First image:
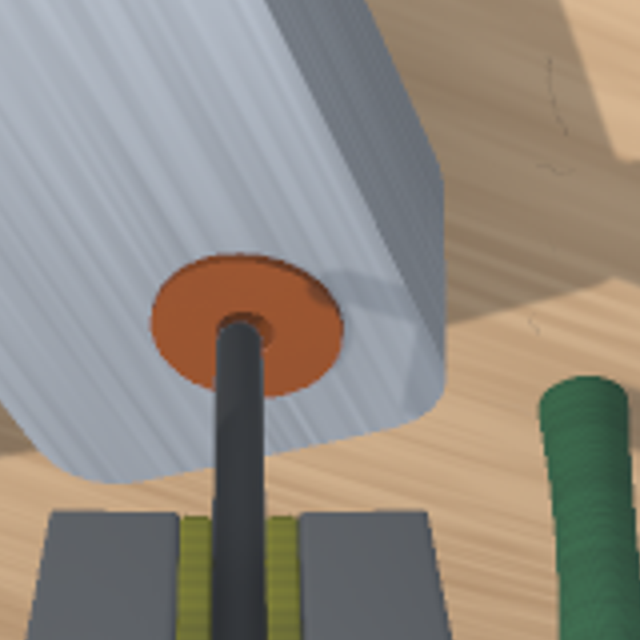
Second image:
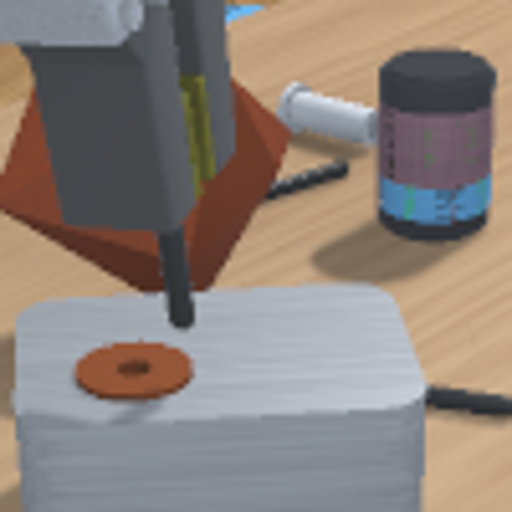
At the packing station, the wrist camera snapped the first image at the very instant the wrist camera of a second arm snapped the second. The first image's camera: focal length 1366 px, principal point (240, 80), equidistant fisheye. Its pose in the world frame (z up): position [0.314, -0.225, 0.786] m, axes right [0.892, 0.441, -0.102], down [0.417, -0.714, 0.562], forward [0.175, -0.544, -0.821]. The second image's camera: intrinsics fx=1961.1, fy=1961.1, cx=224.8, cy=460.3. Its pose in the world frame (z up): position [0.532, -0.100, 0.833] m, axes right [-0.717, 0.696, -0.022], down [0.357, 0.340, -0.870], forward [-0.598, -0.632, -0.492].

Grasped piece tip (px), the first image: (239, 328)
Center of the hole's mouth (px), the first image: (246, 333)
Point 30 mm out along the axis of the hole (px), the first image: (210, 582)
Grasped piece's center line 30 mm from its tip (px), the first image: (239, 618)
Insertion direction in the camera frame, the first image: [0.10, -0.56, 0.82]
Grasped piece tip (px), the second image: (183, 328)
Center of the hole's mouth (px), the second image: (133, 367)
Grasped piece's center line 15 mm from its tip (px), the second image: (171, 244)
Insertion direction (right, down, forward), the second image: [0.02, 0.87, 0.49]
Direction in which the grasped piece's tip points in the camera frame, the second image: [0.11, 0.82, 0.56]
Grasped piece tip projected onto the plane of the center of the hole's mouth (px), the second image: (185, 375)
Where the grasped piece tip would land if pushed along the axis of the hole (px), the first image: (248, 267)

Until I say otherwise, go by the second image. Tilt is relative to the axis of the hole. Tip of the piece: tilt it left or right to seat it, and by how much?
Left by 5°

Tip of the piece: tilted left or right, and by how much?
Right by 5°

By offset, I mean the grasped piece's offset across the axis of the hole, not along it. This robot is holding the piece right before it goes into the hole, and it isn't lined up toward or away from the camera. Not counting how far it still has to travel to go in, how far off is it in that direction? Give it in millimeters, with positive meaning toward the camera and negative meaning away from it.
+3.6 mm

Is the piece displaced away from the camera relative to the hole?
No
